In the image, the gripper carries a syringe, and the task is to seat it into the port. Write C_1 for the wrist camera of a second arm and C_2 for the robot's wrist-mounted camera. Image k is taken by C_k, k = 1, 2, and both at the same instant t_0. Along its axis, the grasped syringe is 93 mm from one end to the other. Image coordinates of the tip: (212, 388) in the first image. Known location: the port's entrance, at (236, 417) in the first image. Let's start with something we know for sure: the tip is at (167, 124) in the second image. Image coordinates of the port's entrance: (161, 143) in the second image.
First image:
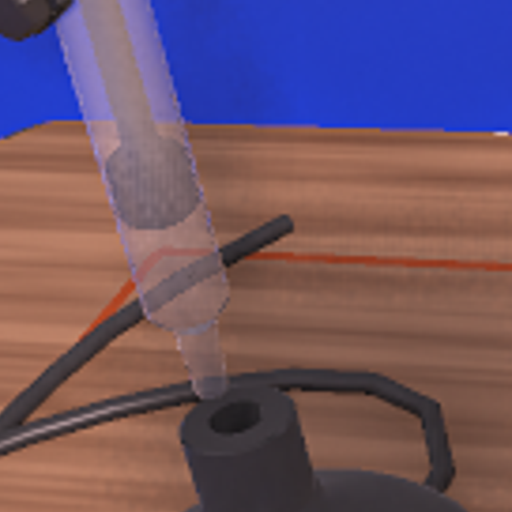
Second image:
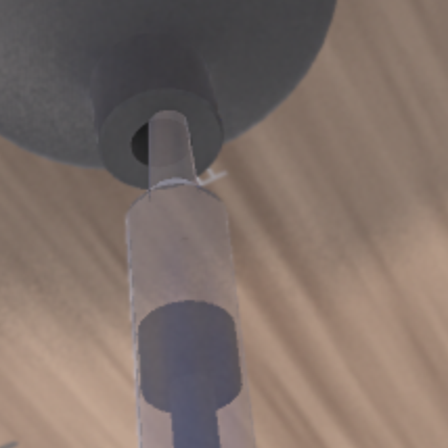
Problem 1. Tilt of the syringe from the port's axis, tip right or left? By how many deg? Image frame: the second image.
5 degrees right
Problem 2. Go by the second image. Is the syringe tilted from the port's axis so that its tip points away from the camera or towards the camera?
Towards
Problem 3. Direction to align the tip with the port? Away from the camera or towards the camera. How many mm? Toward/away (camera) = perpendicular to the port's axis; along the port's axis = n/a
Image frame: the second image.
4.0 mm away
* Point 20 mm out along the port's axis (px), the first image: (193, 269)
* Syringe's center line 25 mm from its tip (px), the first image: (162, 216)
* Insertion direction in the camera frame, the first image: [0.11, 0.83, 0.55]
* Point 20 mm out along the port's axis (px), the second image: (187, 271)
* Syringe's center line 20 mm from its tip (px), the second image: (181, 273)
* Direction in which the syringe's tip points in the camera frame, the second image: [0.01, -0.76, 0.65]
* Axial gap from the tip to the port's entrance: 2.3 mm
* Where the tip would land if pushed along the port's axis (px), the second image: (164, 111)
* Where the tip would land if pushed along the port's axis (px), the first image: (217, 404)
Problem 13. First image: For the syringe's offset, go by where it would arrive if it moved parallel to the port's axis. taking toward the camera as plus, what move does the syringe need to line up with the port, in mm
+3.8 mm
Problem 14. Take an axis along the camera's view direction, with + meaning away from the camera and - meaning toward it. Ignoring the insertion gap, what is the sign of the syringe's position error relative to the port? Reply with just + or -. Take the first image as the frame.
+
